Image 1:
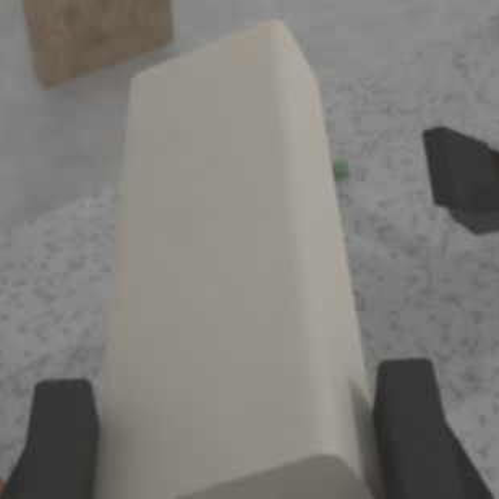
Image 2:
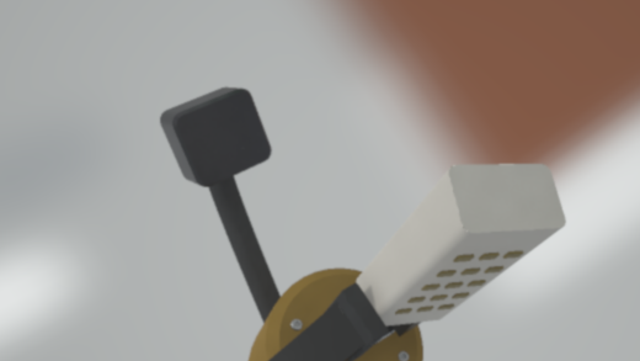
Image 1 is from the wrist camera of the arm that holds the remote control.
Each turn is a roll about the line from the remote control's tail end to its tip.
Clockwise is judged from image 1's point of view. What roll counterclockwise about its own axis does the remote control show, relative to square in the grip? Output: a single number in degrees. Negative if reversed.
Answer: 24
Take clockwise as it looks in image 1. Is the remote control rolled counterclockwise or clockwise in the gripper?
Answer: Counterclockwise
